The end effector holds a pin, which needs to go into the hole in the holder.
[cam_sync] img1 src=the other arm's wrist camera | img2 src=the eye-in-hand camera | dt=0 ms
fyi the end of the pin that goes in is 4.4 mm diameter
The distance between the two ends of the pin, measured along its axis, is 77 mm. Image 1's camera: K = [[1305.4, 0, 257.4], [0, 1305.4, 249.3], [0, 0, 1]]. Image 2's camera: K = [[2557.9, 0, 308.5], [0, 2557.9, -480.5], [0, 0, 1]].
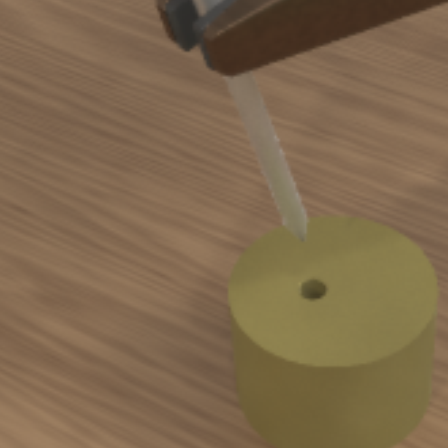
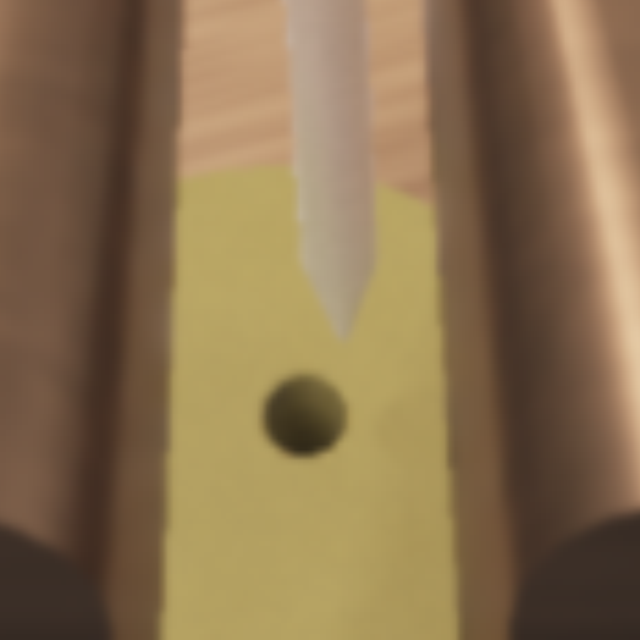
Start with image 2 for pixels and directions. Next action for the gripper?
Swing the pin's back end 2° to the right and 16° nearer to the camera, pivoting on its tip. Move the pin 2 mm to the left. Then guide it straight in.
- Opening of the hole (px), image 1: [312, 288]
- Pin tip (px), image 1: [303, 240]
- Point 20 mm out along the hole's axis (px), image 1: [310, 211]
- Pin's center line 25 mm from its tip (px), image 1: [272, 161]
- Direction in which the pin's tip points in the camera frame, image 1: [0.24, 0.53, 0.81]
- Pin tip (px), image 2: [343, 336]
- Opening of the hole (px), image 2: [305, 414]
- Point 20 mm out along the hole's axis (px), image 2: [303, 265]
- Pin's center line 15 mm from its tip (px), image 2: [334, 149]
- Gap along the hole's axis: 11 mm
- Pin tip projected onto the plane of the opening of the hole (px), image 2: [342, 414]
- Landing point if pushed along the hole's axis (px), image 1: [304, 282]
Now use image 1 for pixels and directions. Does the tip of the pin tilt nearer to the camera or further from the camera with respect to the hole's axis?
Further
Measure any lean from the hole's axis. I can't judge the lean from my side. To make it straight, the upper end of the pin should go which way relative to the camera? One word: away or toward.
away
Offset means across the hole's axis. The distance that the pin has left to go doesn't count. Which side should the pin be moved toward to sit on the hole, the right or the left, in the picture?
right
